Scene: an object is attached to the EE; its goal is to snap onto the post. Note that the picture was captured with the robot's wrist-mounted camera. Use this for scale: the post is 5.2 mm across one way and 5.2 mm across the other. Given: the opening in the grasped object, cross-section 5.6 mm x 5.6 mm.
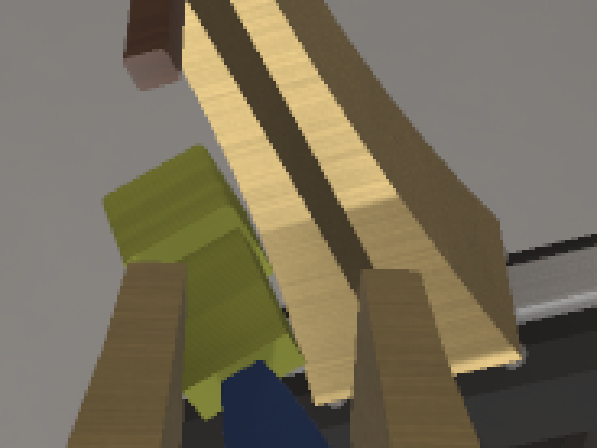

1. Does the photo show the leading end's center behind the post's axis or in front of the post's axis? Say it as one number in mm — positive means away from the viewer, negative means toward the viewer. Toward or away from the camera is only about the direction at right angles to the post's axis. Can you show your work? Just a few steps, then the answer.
Leading end at [174, 203], post at [151, 70]
Gap along the axis ≈ 19.9 mm
Pushed straight on, it lands at [183, 69]
Its miss has a component of 3.8 px toward the viewer
Scale that way ≈ 6.66 px/mm
Offset = 3.8 / 6.66 = 0.6 mm
Final answer: -0.6
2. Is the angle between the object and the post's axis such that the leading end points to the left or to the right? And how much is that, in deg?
left, 18°
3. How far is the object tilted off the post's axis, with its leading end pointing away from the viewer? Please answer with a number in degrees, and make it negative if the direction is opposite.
8
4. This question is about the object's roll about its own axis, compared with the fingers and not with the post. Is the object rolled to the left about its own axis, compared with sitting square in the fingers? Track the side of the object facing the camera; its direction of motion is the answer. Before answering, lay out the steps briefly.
Across its leading end, its midline runs from [123, 231] to [224, 175]
Square in the fingers, that would run from [117, 214] to [228, 193]
So it's rolled about 25° to the left
Final answer: yes
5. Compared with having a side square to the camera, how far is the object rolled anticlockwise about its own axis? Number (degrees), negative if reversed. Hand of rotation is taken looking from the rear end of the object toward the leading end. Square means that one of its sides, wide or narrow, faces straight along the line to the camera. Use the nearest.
9
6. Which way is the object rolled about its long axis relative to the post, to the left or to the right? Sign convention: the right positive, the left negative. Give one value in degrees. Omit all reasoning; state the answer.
-2
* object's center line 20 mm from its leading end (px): [232, 345]
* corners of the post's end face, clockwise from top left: [120, 59], [164, 47], [182, 80], [139, 92]
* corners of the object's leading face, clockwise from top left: [97, 196], [200, 139], [245, 210], [148, 264]
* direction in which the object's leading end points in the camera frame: [-0.35, -0.57, 0.74]
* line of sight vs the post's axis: 43°
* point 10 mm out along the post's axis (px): [145, 134]
